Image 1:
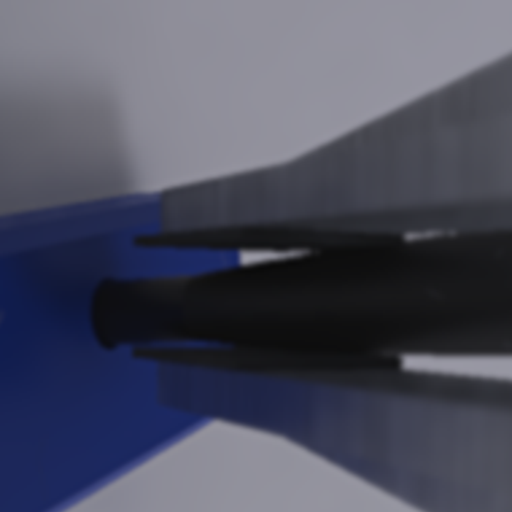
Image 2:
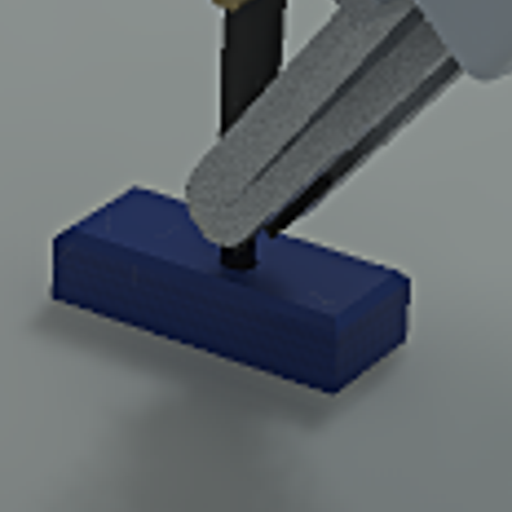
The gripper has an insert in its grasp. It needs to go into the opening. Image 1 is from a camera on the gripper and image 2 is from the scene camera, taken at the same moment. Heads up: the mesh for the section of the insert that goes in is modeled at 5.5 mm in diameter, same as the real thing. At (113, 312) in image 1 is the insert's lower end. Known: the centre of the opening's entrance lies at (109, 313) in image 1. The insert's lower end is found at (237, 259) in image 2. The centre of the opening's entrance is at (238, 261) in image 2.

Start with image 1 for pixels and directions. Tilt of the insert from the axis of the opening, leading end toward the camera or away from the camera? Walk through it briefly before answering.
If it were straight, the insert would be seen about 60° from end-on
It's seen about 58° from end-on
Its back end leans 60 - 58 = 2° toward the camera, so its leading end points away from the camera
So: away
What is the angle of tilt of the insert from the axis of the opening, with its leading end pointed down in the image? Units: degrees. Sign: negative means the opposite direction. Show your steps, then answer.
Leading end at (113, 312)
30 mm back along its center line: (467, 294)
If it were straight, that would be at (472, 308)
The difference has a component of 14.2 px up in the image
At about 13.8 px/mm, that's 14.2 / 13.8 = 1.0 mm
Its back end leans asin(1.0 / 30) = 2° that way, so its leading end points down in the image
So: 2
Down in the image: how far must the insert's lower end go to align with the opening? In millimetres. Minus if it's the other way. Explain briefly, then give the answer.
Leading end at (113, 312), opening at (109, 313)
Gap along the axis ≈ 0.3 mm
Pushed straight in, it lands at (110, 312)
Its miss has a component of 0.8 px up in the image
Scale that way ≈ 12.03 px/mm
Offset = 0.8 / 12.03 = 0.1 mm
So: 0.1
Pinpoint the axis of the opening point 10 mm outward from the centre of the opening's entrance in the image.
(218, 312)
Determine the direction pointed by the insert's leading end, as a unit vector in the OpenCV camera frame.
[-0.90, 0.05, 0.43]
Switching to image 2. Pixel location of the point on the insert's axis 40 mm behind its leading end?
(253, 31)
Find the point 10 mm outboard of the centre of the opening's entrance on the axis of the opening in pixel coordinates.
(242, 204)
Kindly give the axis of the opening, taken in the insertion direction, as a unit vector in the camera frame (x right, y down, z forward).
[-0.04, 0.94, 0.34]
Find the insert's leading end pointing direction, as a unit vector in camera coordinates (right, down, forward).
[-0.04, 0.92, 0.39]
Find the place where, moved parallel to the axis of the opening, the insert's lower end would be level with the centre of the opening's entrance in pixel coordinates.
(237, 261)
